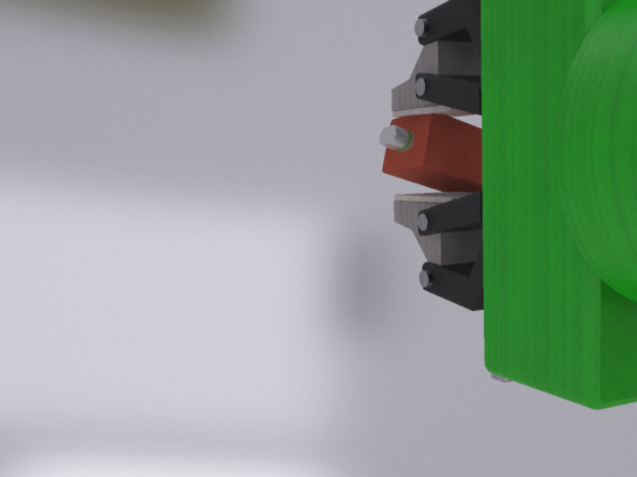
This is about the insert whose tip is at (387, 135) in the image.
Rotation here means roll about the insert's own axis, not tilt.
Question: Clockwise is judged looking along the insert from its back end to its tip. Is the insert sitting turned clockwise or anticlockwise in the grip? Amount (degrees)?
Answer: 6° clockwise

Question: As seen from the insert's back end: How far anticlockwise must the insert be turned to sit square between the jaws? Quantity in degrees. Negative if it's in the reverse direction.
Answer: +6
